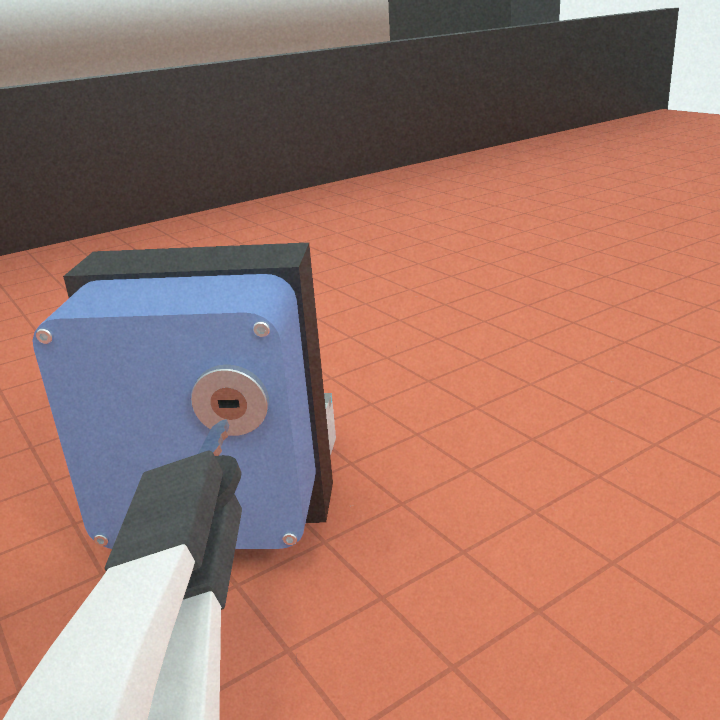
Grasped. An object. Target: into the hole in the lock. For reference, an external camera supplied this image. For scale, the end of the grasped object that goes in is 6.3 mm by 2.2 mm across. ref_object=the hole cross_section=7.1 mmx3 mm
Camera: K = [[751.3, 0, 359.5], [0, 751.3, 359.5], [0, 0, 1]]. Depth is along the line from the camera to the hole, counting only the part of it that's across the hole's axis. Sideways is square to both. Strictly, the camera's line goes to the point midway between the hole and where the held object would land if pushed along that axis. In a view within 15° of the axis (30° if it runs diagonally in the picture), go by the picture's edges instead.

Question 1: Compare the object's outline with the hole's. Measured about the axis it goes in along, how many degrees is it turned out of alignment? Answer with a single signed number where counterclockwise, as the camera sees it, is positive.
+13 degrees
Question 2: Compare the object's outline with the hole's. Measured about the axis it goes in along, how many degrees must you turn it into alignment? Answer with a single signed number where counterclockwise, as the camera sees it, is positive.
-13 degrees
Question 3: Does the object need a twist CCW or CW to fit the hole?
It needs a 13° twist CW.
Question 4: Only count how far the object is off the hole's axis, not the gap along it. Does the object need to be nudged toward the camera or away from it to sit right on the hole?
Away from it
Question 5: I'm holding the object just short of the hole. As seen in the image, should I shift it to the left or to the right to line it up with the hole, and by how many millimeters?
To the left, 1.4 mm
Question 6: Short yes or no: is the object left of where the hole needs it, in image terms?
No
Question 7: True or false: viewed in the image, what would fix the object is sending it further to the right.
False
